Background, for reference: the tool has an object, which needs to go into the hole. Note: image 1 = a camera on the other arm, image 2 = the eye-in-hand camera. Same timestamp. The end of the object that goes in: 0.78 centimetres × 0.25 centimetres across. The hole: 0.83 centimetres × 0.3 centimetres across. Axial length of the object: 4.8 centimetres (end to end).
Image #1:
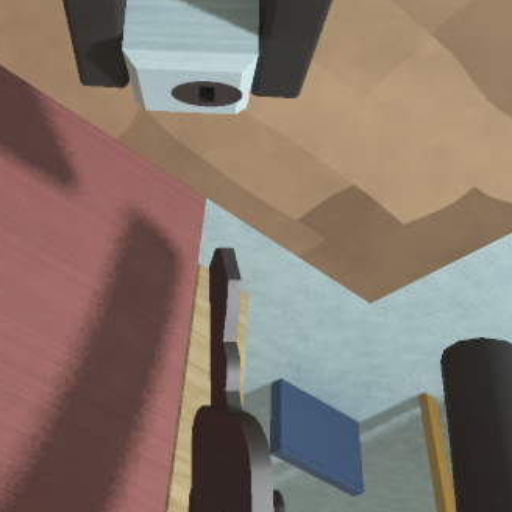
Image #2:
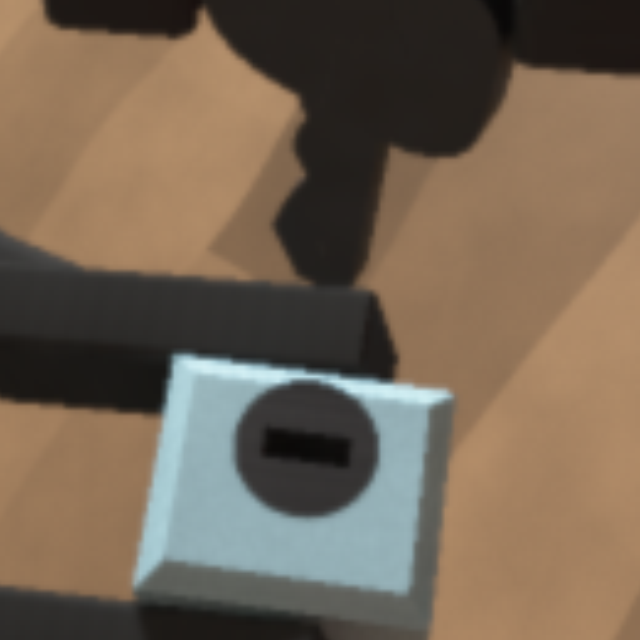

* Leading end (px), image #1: [224, 248]
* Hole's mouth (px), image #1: [206, 94]
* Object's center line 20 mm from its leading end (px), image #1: [226, 369]
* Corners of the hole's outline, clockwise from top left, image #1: [199, 86], [215, 87], [214, 102], [198, 101]
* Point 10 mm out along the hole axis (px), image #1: [204, 144]
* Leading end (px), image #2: [315, 270]
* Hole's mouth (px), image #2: [306, 447]
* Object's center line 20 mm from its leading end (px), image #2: [334, 140]
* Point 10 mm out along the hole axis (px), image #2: [308, 407]
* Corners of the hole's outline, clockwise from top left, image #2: [264, 426], [352, 438], [348, 468], [260, 456]
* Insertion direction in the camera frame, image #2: [0.01, 0.49, 0.87]
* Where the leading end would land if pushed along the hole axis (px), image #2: [308, 403]
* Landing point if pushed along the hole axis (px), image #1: [229, 94]
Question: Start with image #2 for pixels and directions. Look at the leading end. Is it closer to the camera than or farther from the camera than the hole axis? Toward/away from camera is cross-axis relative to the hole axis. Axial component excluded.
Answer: Farther
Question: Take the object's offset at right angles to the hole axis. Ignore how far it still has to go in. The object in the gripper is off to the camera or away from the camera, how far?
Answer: Away from the camera, 4.4 mm.
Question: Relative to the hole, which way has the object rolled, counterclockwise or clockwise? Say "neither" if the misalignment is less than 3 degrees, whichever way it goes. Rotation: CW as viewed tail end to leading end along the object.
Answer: Clockwise
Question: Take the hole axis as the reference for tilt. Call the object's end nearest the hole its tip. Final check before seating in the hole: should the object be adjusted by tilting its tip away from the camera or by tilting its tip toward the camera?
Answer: It should be adjusted by tilting its tip 3° away from the camera.
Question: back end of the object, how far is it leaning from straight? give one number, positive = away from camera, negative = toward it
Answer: +3°
